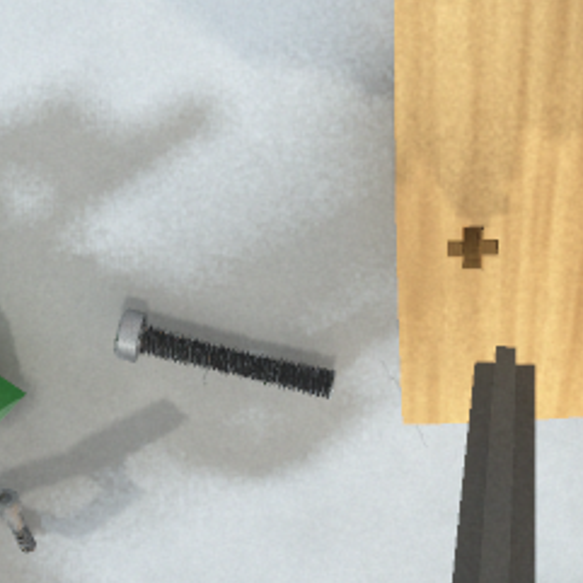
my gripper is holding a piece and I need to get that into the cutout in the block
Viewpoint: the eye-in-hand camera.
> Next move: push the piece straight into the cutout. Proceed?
No. Tilt the piece's tail end 7° right and 9° away from the camera, pivoting on its tip. Shift the piece 2.1 mm left and 3.2 mm away from the camera. Then push it straight in.
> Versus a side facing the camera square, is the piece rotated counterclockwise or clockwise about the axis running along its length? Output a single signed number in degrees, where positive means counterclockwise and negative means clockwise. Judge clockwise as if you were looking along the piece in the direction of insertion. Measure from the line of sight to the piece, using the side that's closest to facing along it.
0
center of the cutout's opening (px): (472, 248)
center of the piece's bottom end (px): (504, 371)
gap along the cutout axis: 37.1 mm
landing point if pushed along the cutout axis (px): (482, 233)
